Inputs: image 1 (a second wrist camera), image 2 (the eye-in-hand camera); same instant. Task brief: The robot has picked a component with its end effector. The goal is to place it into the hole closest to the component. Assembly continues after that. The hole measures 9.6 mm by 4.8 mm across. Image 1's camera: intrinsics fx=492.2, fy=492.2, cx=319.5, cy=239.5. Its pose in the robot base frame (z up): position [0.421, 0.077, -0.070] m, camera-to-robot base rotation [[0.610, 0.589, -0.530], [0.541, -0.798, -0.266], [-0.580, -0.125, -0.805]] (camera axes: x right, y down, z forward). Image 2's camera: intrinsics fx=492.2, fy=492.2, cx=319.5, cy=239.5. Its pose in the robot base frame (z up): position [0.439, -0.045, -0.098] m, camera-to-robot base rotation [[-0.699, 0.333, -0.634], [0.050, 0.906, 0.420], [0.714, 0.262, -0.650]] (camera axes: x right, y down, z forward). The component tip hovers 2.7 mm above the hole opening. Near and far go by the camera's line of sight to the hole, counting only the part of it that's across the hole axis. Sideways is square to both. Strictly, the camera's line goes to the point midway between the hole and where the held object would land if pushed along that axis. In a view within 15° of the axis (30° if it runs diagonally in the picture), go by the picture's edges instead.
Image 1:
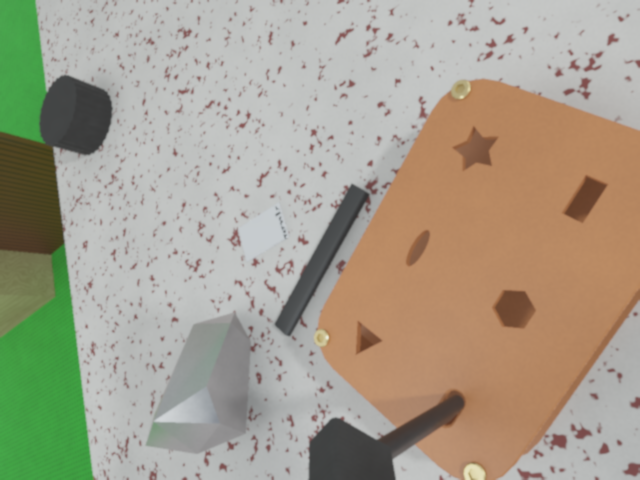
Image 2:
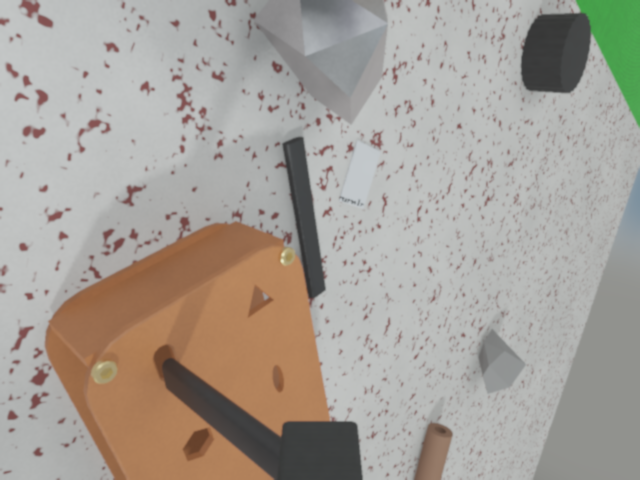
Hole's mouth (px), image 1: [449, 408]
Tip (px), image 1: [450, 408]
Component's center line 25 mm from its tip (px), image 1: [400, 440]
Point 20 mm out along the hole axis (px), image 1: [414, 422]
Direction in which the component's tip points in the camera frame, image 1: [0.62, 0.02, 0.79]
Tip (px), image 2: [170, 374]
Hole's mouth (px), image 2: [166, 363]
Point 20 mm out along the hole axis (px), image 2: [215, 403]
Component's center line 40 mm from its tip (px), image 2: [276, 457]
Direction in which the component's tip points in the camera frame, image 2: [-0.68, -0.17, 0.71]
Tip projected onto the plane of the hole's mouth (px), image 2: [165, 369]
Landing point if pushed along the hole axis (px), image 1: [455, 406]

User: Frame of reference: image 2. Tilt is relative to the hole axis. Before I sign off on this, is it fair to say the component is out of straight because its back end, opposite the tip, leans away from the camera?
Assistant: No

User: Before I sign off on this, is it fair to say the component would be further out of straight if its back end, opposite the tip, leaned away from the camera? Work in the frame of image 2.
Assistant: No

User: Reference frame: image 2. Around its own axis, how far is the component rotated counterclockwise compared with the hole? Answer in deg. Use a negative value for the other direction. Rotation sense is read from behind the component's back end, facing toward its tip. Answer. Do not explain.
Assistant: -11.2

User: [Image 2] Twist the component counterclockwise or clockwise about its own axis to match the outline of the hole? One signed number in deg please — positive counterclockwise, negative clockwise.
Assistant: 11.2

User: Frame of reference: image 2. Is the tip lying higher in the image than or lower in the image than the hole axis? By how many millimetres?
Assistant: Lower, 1 mm

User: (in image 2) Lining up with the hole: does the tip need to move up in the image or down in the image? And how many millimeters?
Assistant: Up, 1 mm

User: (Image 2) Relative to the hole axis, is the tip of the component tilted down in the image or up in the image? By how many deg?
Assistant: Down, 1.2°

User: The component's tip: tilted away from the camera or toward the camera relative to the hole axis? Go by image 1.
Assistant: Toward
